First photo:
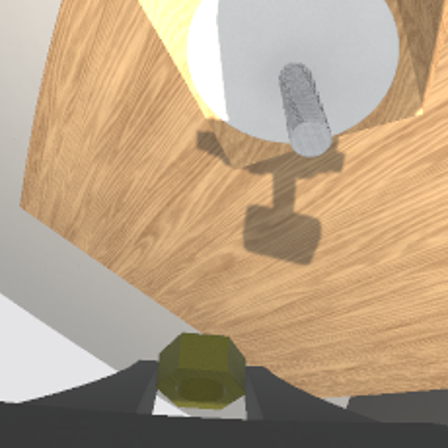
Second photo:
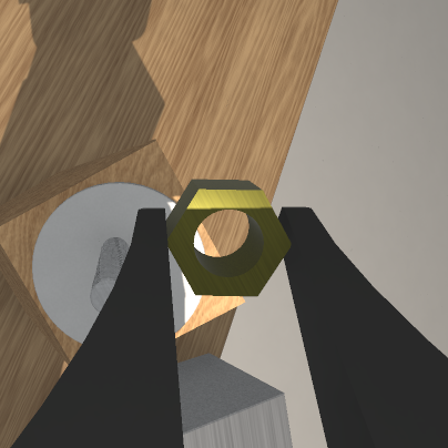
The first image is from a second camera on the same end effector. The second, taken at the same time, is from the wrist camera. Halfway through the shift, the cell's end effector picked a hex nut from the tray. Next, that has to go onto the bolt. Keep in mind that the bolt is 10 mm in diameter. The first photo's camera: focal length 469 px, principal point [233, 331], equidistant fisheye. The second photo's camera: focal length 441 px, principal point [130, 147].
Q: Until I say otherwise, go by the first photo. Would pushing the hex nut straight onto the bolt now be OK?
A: Not yet. Move the hex nut 0.025 m right and 0.026 m towards the camera. Then slide it straight on.
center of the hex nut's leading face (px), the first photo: [203, 355]
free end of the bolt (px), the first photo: [311, 140]
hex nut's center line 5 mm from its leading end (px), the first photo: [201, 375]
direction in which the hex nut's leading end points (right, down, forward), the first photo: [0.01, -0.80, 0.60]
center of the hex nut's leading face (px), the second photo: [217, 226]
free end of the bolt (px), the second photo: [108, 297]
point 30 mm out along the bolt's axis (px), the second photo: [98, 365]
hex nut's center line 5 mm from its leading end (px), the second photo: [223, 236]
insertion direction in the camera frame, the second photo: [0.01, -0.10, 1.00]
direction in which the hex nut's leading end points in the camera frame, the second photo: [0.01, -0.11, 0.99]
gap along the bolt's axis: 0.039 m
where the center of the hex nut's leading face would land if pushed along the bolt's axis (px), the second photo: [189, 183]
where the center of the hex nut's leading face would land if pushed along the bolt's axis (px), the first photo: [210, 230]
